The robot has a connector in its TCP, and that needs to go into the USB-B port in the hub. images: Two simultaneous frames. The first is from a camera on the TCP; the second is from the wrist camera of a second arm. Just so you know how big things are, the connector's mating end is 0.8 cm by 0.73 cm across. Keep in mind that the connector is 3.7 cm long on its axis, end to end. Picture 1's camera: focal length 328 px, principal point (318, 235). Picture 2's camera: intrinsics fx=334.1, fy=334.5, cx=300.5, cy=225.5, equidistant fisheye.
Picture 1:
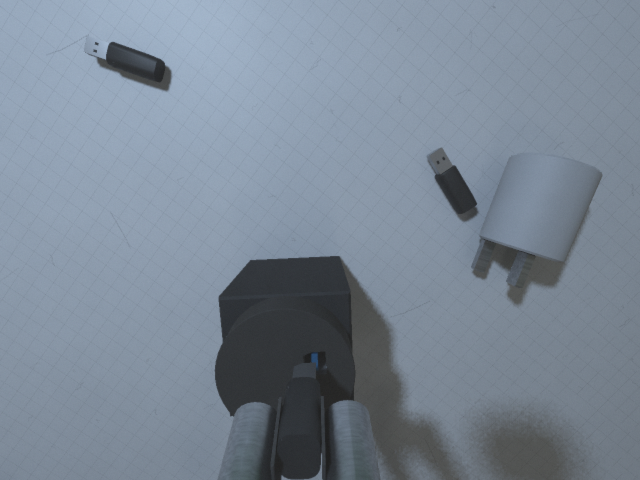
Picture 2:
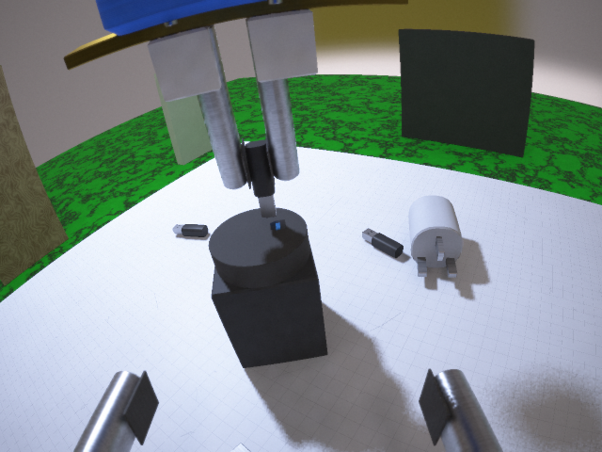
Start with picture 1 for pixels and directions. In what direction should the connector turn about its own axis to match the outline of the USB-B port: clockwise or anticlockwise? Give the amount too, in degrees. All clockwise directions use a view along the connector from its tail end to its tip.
anticlockwise, 2°
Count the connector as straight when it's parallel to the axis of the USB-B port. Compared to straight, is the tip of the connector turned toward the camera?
No
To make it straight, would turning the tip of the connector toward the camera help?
Yes
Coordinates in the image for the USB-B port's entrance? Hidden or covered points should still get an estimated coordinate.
(314, 363)
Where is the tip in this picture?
(305, 373)
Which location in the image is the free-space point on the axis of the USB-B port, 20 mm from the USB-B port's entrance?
(314, 399)
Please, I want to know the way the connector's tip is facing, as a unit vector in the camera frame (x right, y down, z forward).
[0.00, -0.09, 1.00]
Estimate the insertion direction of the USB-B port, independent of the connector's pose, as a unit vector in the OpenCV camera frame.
[-0.01, -0.16, 0.99]
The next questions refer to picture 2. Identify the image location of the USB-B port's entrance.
(277, 225)
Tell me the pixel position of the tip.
(269, 214)
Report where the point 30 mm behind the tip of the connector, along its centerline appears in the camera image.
(258, 157)
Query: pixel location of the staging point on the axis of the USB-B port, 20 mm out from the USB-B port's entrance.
(271, 190)
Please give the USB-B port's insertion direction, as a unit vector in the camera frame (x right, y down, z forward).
[0.12, 0.82, 0.55]
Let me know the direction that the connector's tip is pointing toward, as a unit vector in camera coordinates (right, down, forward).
[0.13, 0.86, 0.49]
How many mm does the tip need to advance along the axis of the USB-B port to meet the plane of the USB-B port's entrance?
7 mm
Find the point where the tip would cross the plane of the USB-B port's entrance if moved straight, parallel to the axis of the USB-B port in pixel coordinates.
(271, 225)
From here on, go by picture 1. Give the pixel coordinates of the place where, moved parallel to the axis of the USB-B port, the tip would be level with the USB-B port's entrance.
(305, 362)
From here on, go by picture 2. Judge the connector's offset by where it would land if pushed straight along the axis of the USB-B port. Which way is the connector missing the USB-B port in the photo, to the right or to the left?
It's missing it to the left.
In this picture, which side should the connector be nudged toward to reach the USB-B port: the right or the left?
It should be nudged toward the right.
